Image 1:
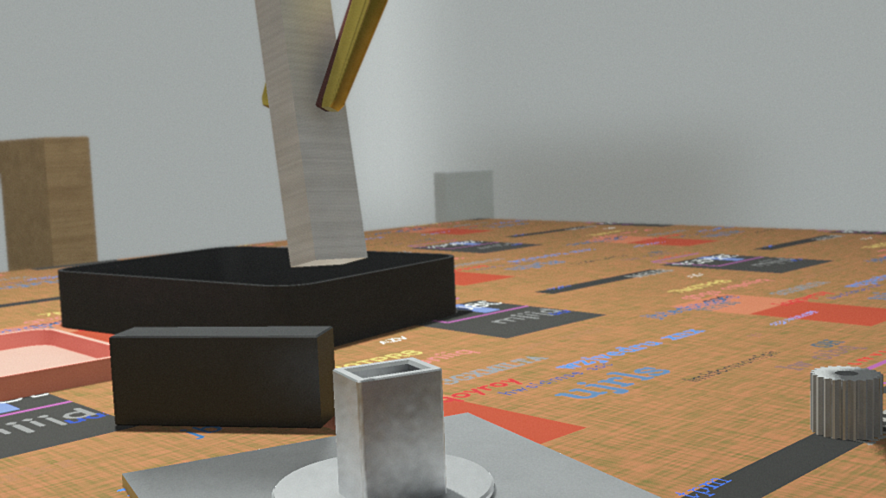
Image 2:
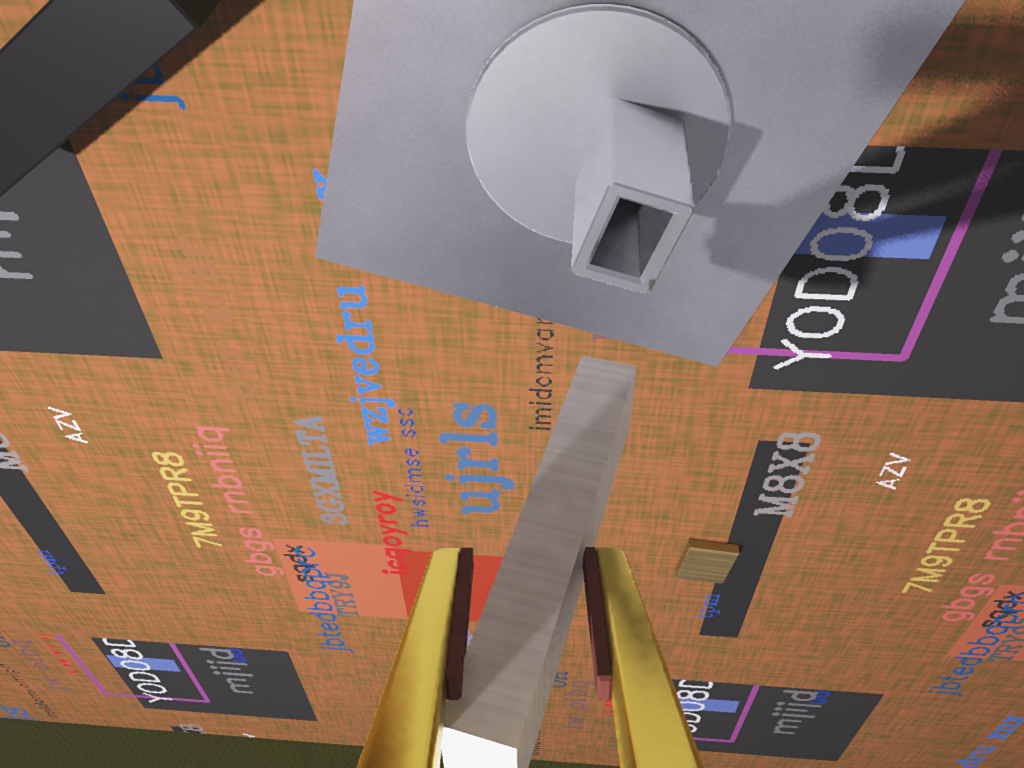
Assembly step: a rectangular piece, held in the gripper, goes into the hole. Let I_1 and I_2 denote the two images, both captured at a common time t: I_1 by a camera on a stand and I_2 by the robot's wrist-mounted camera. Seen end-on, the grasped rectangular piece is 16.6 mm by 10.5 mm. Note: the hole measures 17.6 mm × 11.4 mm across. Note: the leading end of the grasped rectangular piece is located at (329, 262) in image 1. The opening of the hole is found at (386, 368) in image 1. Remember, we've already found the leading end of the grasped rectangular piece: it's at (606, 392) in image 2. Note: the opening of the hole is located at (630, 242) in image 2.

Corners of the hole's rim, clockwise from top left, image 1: (347, 369), (407, 360), (426, 367), (364, 377)
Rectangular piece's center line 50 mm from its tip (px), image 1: (302, 71)
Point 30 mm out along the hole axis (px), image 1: (381, 255)
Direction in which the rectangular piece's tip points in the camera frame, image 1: [0.15, 0.98, -0.10]
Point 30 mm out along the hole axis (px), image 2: (632, 342)
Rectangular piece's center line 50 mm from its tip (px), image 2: (533, 606)
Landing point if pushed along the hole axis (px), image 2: (606, 294)
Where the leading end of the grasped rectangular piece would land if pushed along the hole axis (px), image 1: (335, 376)
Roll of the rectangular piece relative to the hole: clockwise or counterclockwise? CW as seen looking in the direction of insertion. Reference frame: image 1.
Counterclockwise
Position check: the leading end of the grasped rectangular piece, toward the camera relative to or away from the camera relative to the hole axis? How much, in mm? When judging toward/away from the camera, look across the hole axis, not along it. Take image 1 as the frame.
Toward, 6.0 mm
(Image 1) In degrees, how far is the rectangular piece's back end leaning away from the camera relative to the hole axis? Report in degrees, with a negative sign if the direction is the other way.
12
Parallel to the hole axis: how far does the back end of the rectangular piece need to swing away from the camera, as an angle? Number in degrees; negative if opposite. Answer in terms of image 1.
-12
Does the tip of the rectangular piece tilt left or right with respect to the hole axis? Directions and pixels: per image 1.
Right
